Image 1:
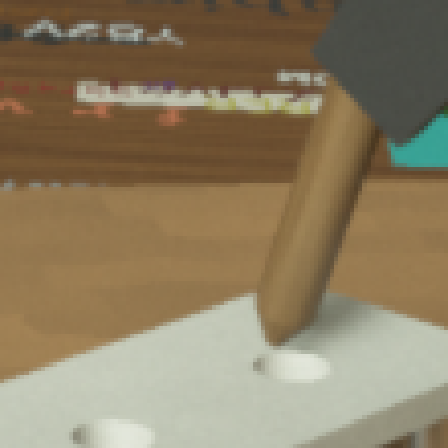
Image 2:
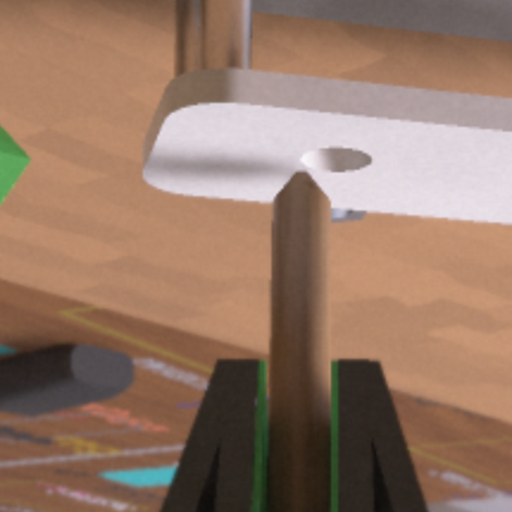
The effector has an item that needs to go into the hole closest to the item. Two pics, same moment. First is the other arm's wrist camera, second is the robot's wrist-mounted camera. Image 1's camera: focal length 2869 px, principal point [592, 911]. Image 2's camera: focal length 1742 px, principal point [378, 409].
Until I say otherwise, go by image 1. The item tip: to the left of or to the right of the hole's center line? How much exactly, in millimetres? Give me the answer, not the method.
1.8 mm left

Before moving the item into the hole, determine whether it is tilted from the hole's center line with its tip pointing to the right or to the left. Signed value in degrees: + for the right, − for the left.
-15

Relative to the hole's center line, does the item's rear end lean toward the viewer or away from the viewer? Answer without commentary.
Toward

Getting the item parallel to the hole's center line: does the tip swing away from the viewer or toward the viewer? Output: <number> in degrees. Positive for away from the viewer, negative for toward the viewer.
-8

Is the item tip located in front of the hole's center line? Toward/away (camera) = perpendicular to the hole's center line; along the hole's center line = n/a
No

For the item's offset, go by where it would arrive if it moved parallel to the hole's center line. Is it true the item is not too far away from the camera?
No
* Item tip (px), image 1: [273, 342]
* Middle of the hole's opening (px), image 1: [292, 366]
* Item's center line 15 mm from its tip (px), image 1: [322, 199]
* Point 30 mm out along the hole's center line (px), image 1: [303, 31]
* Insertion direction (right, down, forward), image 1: [-0.09, 0.85, 0.52]
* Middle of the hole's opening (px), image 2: [336, 159]
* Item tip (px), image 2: [301, 175]
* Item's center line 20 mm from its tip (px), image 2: [300, 344]
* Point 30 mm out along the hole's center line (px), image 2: [335, 457]
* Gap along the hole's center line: 0.4 mm
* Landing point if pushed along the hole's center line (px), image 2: [301, 171]
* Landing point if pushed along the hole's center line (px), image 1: [273, 346]

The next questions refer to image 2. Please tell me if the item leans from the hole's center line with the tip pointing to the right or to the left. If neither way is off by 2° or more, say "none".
none

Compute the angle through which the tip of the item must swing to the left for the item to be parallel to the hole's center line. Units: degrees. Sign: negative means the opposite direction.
0

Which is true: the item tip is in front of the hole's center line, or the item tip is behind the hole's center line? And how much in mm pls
3.6 mm behind

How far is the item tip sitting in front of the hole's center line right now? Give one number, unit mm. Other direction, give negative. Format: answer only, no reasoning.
-3.6
